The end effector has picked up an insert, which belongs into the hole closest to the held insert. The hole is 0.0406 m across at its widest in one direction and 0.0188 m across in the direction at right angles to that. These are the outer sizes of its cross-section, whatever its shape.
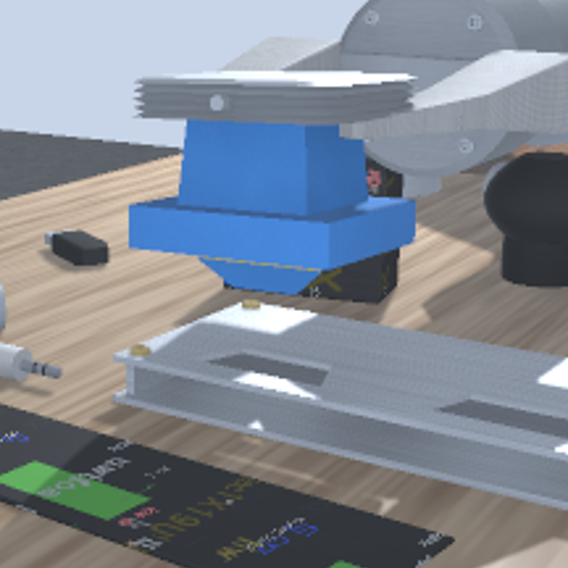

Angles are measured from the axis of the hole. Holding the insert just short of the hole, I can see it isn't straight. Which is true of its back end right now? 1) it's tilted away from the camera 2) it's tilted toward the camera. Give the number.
1
